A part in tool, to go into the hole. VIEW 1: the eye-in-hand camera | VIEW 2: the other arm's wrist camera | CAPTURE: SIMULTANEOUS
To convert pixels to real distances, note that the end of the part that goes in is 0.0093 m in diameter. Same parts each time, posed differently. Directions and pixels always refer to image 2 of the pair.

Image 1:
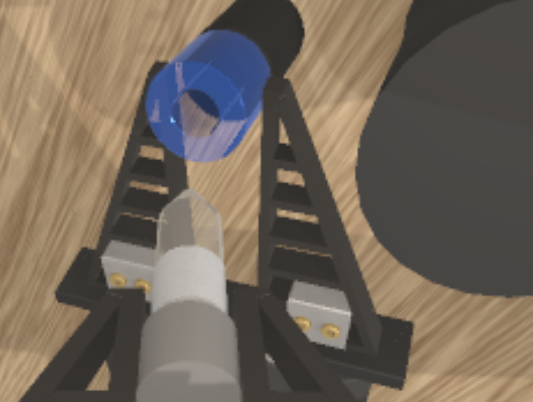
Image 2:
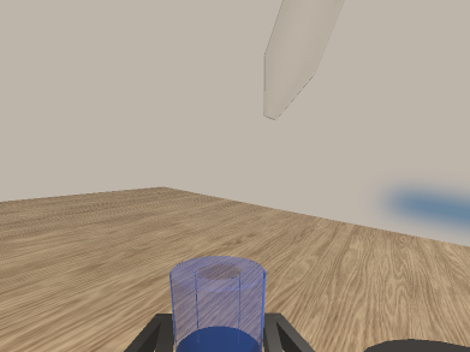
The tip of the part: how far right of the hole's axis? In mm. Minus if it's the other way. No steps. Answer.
9.7

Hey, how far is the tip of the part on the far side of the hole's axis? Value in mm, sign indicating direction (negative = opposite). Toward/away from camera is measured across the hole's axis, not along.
1.4

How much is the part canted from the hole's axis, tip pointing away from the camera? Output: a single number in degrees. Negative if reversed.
-2
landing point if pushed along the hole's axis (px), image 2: (262, 268)

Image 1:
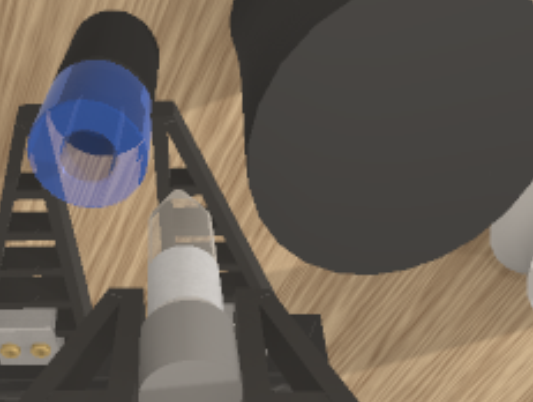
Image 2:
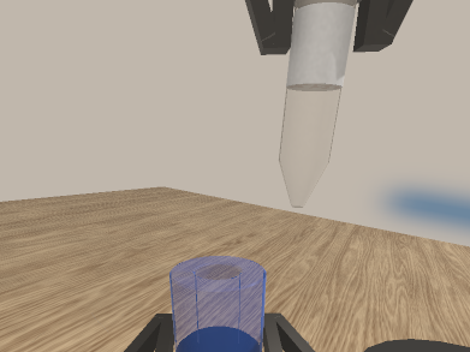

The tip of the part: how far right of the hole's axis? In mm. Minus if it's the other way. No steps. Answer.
15.9
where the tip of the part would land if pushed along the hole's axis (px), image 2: (291, 269)

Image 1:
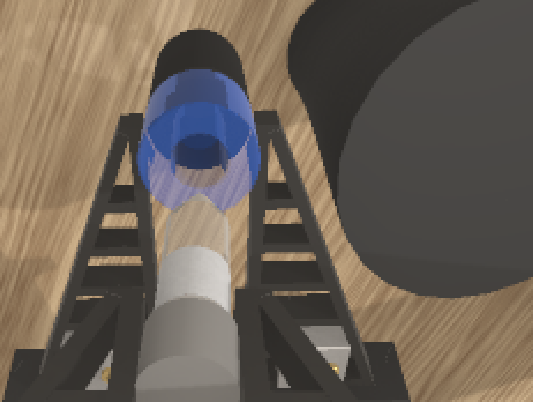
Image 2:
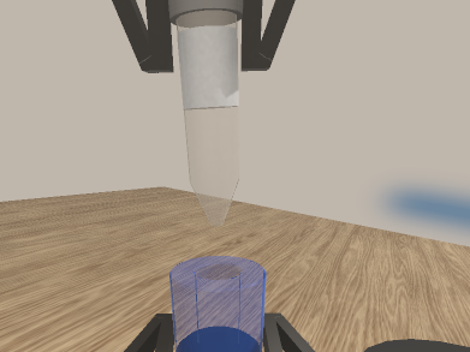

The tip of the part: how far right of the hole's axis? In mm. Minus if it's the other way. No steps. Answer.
0.0

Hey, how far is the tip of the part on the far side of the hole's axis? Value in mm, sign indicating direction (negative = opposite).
-1.8

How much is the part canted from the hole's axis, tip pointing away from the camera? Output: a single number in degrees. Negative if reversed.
3
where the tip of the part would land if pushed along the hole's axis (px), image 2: (217, 273)

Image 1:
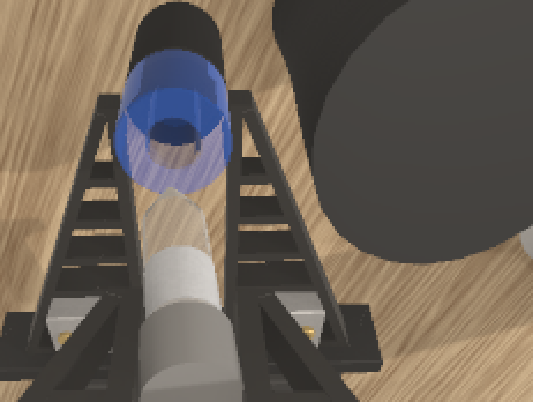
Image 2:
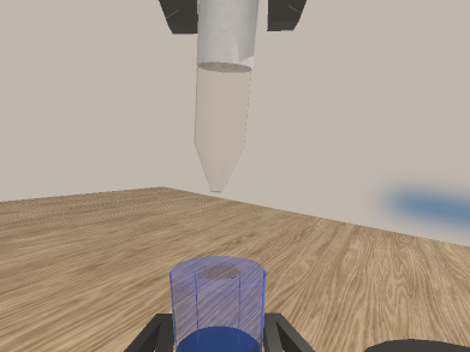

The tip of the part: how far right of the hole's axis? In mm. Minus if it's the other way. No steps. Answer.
0.0

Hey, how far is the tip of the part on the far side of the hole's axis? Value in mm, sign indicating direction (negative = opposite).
0.0

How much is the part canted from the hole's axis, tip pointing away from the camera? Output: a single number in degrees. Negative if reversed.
1
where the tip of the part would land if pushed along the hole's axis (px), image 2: (217, 270)

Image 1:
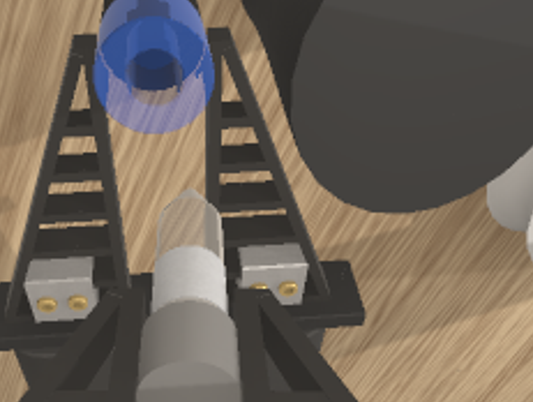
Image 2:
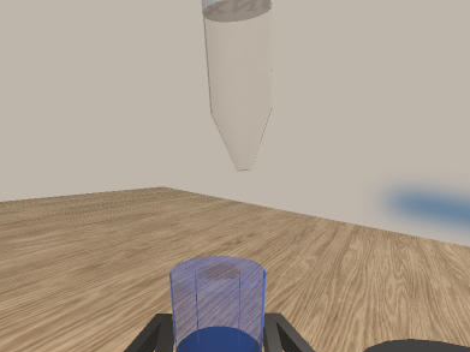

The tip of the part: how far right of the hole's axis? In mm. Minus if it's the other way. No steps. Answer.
4.8

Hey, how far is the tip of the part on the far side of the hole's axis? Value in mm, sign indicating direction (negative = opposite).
-10.5
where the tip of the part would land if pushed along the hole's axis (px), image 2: (241, 290)
